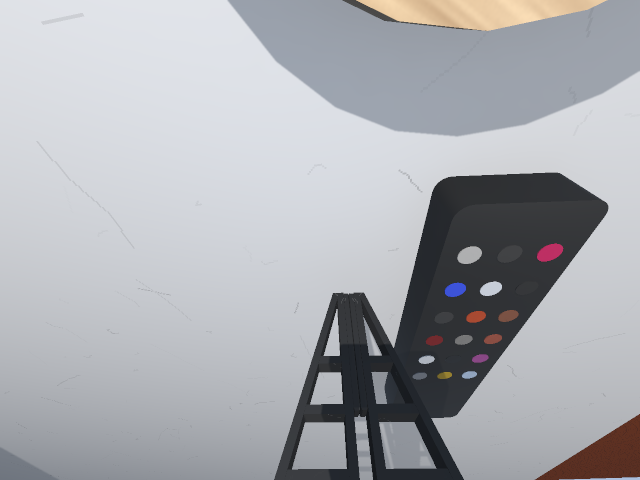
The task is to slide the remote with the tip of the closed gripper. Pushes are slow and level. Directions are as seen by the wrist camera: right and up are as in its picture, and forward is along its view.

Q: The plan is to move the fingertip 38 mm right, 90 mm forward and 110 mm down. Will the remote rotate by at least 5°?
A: No.

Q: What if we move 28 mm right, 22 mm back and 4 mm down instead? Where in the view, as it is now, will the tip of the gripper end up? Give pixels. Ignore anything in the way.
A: [440, 324]

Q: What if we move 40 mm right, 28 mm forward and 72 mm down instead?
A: [421, 429]

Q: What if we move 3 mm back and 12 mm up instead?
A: [350, 268]
